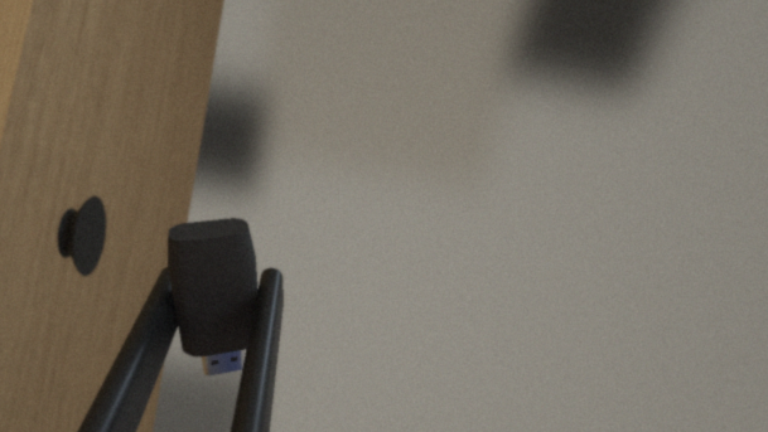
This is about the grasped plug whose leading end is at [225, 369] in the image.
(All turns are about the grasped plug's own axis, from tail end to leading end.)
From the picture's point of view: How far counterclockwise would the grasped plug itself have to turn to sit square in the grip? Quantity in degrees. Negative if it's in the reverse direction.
-16
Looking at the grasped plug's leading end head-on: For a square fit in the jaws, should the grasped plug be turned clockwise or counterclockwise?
Counterclockwise
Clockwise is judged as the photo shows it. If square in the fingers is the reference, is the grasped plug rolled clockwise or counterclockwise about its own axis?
Counterclockwise
